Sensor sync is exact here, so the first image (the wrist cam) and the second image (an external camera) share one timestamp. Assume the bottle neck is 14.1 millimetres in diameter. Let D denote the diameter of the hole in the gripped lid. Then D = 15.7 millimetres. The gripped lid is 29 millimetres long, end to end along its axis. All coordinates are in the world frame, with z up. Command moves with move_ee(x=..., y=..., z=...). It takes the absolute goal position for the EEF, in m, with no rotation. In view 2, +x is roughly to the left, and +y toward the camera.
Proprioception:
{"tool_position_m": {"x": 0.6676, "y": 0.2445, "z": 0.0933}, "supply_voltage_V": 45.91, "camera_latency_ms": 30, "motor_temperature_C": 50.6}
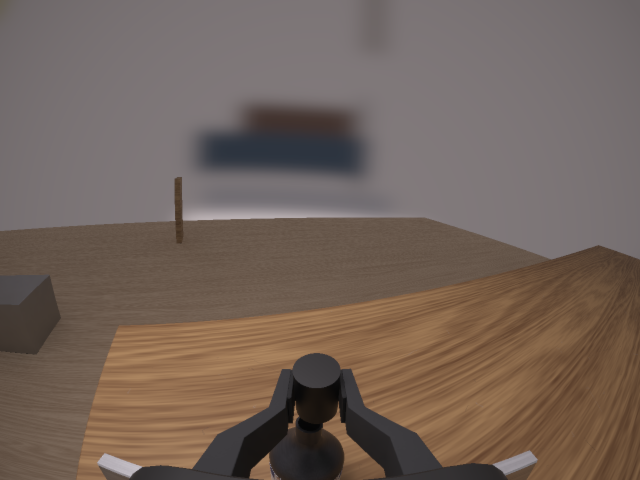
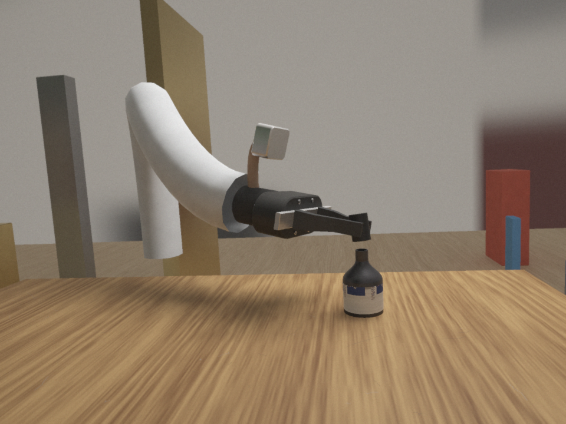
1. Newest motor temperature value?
50.6 C

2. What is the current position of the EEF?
{"x": 0.6676, "y": 0.2445, "z": 0.0933}

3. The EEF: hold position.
move_ee(x=0.6676, y=0.2445, z=0.0933)
